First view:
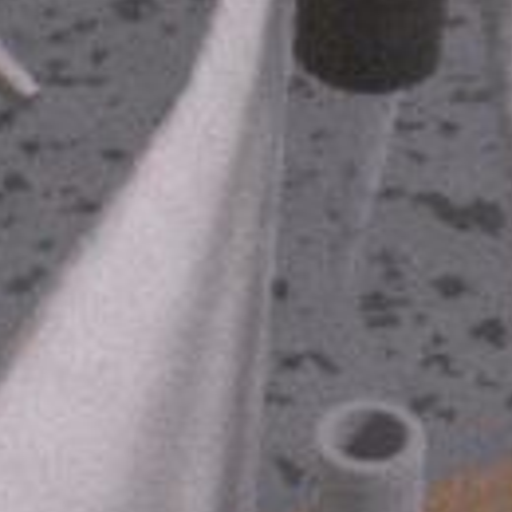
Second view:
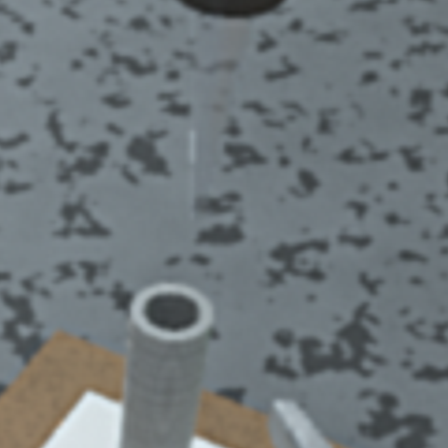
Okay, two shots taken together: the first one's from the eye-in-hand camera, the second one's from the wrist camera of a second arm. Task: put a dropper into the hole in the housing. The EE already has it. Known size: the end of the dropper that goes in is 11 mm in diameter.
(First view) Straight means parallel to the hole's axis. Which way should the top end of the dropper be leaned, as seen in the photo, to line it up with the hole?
Left
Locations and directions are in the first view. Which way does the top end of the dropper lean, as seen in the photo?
Right
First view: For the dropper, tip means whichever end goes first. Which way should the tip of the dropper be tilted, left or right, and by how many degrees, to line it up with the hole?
Right, 4.4 degrees
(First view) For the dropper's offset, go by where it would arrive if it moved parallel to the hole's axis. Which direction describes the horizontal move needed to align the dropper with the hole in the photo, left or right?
Right
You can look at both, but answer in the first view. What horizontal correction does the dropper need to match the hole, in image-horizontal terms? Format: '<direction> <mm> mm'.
right 4 mm
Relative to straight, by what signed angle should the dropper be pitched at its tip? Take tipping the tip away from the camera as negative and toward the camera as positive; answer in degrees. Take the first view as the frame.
+5.6°
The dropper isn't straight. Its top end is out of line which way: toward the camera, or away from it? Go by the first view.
toward
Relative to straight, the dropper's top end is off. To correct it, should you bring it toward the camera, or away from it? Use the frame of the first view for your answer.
away
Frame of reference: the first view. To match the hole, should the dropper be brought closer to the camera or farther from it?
Closer
